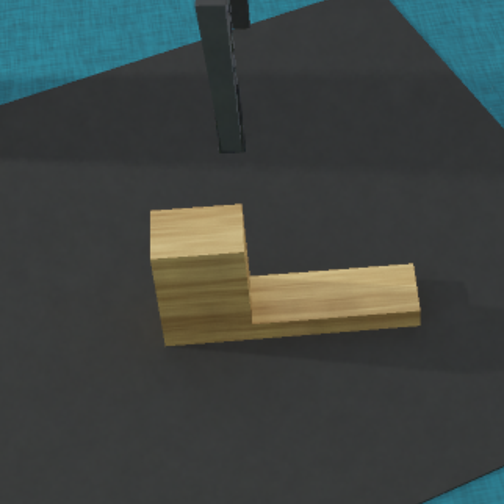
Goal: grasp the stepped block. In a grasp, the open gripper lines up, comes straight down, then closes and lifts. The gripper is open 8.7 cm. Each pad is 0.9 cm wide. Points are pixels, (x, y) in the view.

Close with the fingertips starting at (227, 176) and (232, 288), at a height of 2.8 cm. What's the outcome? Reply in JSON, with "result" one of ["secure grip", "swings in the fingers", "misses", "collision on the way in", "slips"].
{"result": "collision on the way in"}
